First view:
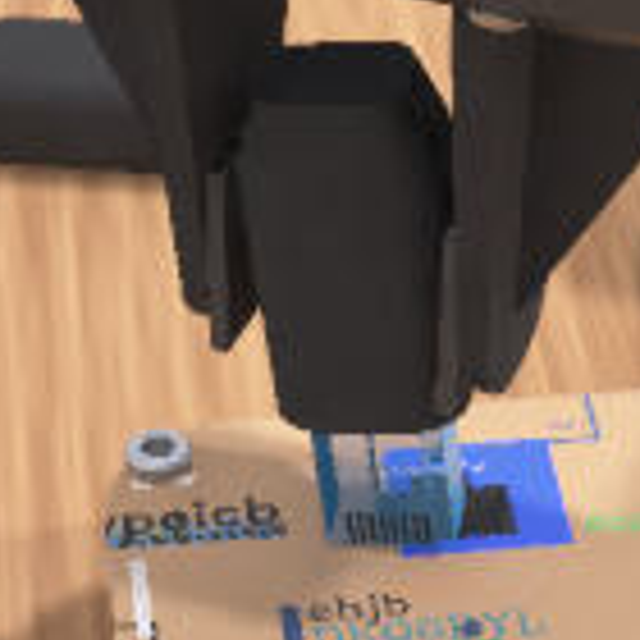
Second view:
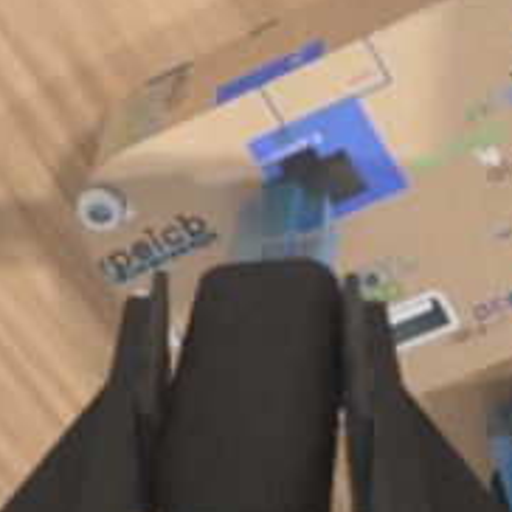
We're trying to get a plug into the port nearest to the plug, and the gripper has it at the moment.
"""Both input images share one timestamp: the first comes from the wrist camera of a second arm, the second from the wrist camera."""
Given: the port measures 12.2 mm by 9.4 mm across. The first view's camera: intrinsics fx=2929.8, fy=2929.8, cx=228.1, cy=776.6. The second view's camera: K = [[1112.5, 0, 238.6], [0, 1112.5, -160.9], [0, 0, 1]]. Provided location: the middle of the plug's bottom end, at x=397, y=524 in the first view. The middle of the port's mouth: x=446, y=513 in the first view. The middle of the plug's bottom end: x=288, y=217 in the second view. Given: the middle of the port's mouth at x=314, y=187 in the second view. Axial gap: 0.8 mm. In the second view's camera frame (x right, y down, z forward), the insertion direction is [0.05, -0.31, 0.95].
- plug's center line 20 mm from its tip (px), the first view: x=372, y=344
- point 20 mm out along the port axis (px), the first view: x=451, y=335
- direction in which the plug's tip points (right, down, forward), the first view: [0.15, 0.71, 0.69]
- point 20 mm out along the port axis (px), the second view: x=317, y=297
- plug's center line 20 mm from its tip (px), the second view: x=267, y=333
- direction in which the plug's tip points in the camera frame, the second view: [0.16, -0.34, 0.93]
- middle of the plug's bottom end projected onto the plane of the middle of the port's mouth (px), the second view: x=288, y=213
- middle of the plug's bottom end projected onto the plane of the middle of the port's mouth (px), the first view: x=396, y=531
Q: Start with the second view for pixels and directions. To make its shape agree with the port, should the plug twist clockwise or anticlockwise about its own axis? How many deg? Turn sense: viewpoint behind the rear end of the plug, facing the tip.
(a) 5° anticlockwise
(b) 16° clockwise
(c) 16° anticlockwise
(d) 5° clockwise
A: c
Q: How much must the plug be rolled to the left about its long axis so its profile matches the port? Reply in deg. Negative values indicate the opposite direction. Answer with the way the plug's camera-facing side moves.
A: +16
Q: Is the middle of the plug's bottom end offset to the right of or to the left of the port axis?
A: left
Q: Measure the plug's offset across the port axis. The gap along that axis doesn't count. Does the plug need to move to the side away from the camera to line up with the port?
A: No
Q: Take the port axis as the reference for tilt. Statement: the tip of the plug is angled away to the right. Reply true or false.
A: true
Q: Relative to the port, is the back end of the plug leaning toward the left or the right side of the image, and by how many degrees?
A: Toward the left side, 7 degrees
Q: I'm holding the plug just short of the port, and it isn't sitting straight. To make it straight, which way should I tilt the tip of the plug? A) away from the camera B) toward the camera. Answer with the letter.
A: A
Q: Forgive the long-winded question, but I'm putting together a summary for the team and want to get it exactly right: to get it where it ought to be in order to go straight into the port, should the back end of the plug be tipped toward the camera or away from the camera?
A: Toward
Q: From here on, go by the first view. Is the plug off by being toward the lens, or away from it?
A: Toward the lens, 2.6 mm.
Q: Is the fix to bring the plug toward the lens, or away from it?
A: Away from the lens, 2.6 mm.
